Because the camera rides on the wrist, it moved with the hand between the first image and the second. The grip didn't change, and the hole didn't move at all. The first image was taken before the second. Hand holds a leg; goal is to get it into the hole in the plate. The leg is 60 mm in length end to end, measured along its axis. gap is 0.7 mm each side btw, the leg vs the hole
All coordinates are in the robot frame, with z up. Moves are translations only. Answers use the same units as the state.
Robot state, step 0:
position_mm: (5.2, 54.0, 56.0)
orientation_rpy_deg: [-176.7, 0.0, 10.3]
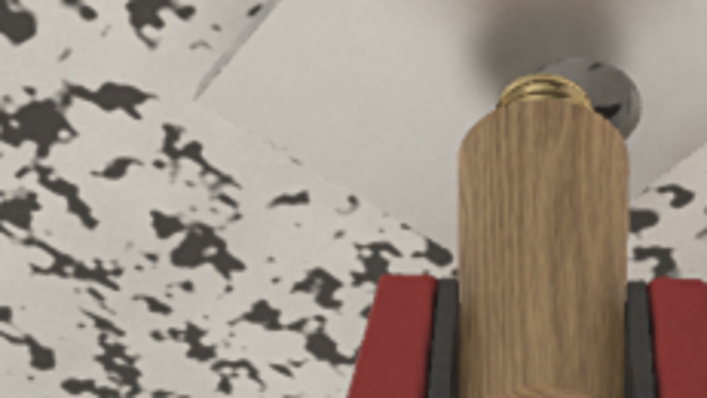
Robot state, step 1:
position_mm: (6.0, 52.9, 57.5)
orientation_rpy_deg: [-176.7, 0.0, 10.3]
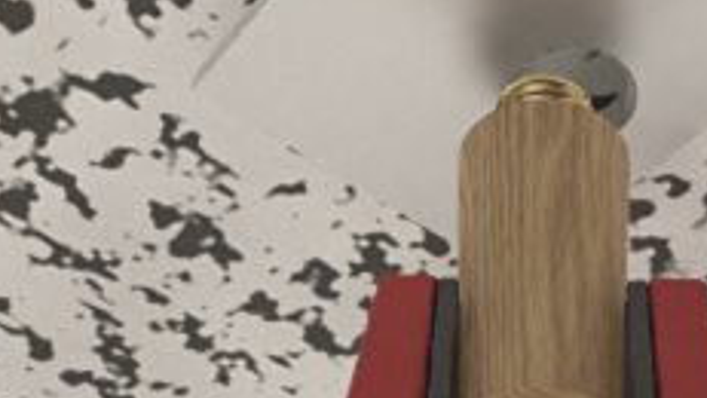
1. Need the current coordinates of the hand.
(6.0, 52.9, 57.5)

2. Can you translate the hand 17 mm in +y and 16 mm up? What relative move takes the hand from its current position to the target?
(0.0, 17.0, 16.0)

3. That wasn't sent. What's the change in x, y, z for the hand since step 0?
(0.8, -1.1, 1.5)
